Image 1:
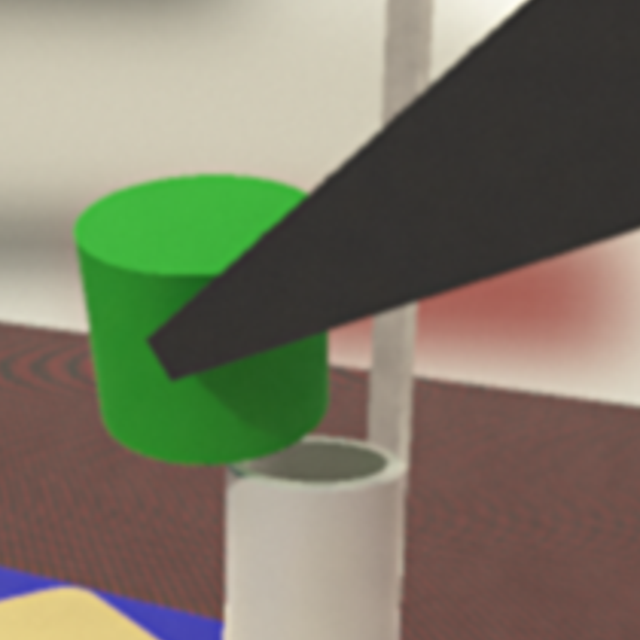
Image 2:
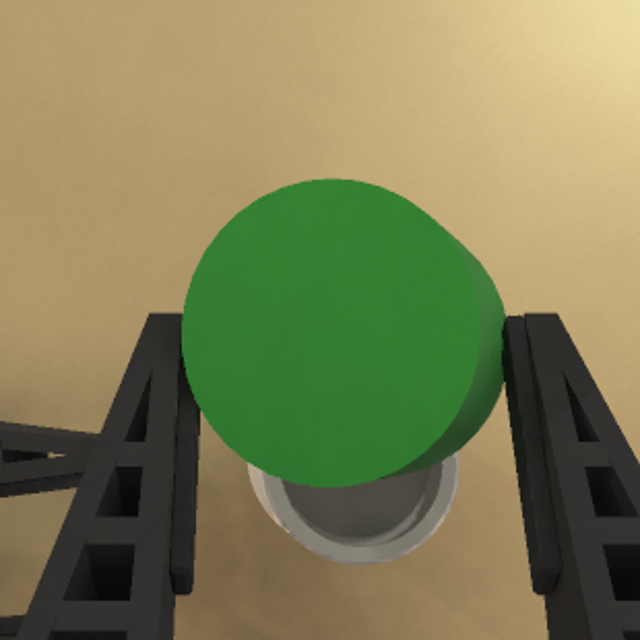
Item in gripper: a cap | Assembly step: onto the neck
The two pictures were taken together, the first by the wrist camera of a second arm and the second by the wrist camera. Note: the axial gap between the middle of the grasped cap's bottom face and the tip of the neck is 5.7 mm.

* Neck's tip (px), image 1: [315, 460]
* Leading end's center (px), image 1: [215, 404]
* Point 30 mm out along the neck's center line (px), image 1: [321, 191]
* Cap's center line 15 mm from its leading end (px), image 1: [206, 285]
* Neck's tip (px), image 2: [361, 463]
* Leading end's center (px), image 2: [378, 343]
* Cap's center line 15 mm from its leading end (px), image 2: [345, 335]
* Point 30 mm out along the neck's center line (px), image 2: [384, 475]
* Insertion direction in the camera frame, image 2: [0.00, 0.17, 0.99]
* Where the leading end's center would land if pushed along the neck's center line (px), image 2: [374, 346]
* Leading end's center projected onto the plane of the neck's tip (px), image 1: [216, 451]

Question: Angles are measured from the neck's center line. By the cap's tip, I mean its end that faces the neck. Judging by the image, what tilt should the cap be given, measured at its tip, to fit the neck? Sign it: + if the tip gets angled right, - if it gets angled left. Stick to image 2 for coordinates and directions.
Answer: -16°

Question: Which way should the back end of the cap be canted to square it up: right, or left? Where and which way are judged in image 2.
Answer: It should be canted right.

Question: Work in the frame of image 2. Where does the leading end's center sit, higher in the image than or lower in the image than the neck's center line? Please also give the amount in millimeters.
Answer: 12 mm higher

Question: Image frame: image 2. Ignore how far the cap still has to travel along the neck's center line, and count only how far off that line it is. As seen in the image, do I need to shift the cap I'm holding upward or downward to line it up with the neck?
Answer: downward
